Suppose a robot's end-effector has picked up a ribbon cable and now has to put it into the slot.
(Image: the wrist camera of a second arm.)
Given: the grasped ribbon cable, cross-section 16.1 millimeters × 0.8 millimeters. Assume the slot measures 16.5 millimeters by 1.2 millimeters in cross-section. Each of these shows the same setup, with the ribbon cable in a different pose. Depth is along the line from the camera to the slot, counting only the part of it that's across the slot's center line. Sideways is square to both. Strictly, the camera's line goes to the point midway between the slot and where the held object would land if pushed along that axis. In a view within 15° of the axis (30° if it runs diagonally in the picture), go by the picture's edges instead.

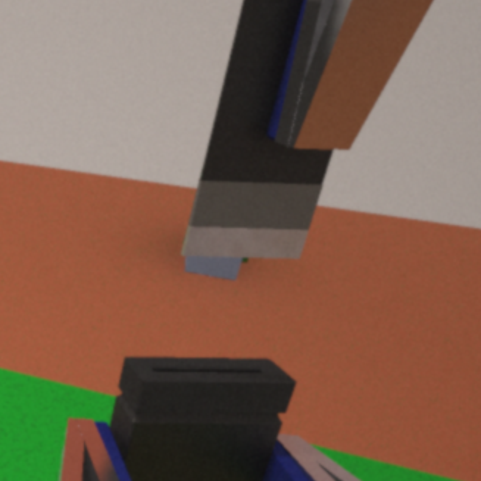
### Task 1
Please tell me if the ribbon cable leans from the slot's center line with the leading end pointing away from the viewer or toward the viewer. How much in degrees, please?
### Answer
0.0°
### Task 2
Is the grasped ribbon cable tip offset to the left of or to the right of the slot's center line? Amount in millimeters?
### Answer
0.0 mm
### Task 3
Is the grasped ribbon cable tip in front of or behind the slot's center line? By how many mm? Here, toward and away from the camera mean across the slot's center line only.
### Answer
0.0 mm
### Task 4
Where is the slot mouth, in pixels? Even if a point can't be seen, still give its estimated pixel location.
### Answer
(208, 369)
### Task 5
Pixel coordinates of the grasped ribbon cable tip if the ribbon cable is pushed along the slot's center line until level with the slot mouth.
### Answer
(208, 369)
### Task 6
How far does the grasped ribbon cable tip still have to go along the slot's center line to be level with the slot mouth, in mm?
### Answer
17.3 mm

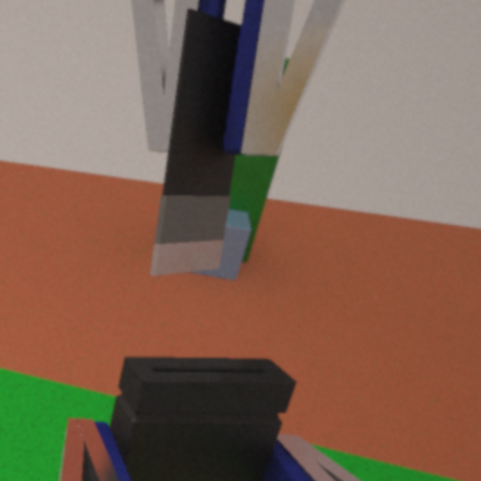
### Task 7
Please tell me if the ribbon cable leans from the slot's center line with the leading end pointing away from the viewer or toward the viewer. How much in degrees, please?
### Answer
Toward, 10.8°
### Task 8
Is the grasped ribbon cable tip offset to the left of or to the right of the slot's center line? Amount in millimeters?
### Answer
Left, 5.9 mm
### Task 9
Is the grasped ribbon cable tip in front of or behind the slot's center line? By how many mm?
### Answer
In front, 3.8 mm
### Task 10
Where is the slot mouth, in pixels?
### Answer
(208, 369)
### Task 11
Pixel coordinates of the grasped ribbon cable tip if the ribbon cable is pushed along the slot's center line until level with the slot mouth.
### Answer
(162, 369)
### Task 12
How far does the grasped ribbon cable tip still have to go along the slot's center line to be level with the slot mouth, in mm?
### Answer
15.1 mm

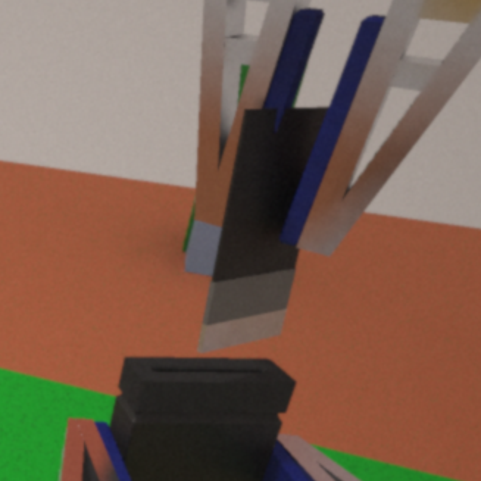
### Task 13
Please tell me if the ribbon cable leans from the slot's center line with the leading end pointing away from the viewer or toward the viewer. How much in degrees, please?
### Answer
Toward, 2.7°
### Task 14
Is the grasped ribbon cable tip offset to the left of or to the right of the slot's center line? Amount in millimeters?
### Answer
Right, 2.9 mm
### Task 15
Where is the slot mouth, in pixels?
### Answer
(208, 369)
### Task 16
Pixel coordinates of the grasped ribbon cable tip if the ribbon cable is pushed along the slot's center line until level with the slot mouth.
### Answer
(230, 373)
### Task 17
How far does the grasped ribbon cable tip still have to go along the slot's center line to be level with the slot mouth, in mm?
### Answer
5.0 mm
